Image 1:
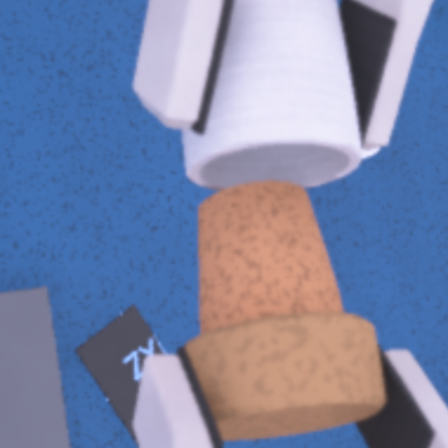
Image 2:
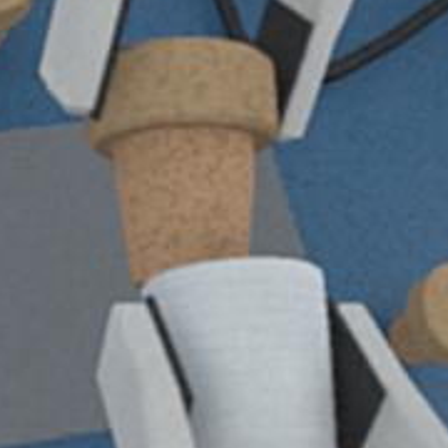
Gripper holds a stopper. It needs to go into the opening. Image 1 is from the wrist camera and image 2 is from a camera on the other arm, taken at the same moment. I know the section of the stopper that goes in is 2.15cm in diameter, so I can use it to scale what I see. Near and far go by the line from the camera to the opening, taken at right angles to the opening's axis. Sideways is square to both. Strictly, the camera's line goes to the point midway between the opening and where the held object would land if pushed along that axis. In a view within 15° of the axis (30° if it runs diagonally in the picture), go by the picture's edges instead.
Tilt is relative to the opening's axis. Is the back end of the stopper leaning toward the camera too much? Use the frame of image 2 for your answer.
Yes
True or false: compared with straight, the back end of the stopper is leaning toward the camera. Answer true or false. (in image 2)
true
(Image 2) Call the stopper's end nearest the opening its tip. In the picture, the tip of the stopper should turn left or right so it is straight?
right
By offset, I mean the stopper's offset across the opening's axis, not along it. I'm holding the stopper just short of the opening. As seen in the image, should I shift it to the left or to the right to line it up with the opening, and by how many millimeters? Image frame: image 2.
To the right, 6.4 mm
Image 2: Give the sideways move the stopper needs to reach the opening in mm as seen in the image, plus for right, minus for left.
+6.4 mm
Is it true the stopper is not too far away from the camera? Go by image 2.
No
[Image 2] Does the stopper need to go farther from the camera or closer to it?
Closer to the camera, by 9.2 mm.
